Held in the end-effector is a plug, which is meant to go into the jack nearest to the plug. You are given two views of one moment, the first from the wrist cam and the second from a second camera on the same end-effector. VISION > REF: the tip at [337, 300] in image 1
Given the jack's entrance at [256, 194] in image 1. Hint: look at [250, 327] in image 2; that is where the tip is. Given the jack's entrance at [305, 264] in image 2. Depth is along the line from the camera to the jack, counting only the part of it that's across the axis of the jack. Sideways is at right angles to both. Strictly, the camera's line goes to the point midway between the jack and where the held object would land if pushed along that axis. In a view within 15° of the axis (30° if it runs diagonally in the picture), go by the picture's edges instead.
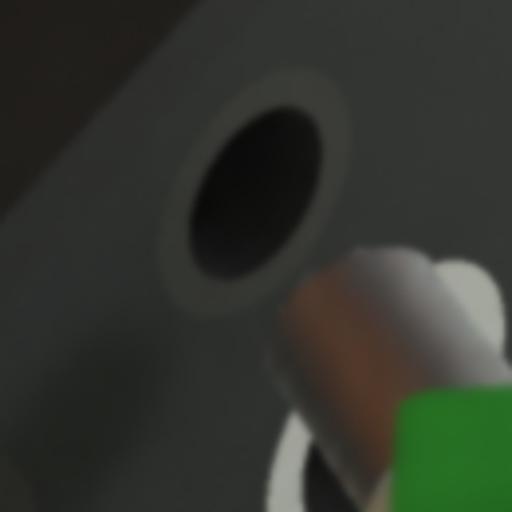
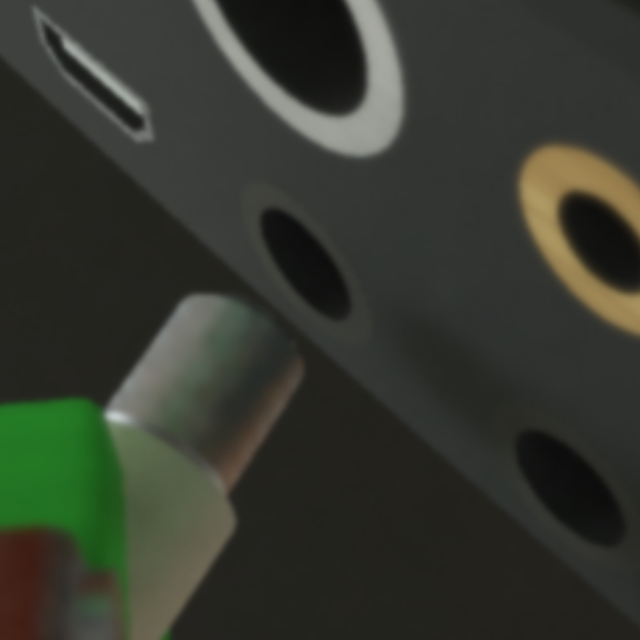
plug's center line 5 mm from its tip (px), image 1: [384, 367]
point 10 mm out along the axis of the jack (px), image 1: [400, 276]
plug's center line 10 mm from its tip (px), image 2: [178, 433]
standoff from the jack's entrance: 7.1 mm
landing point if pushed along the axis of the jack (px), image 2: [325, 271]
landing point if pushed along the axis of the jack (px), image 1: [236, 241]

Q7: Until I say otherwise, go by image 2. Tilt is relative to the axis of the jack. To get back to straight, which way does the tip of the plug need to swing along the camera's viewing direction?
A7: Toward the camera

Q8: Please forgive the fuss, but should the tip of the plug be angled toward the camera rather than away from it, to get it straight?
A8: Yes

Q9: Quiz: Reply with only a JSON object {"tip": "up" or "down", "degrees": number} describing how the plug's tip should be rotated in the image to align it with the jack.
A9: {"tip": "down", "degrees": 18}

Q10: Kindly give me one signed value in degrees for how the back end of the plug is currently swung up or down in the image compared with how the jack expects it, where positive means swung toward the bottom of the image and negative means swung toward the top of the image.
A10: +18°

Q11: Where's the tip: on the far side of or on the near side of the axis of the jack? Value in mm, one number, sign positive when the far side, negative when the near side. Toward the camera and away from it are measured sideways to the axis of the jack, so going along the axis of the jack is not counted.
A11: -2.5

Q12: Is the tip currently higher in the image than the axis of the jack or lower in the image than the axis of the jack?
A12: lower
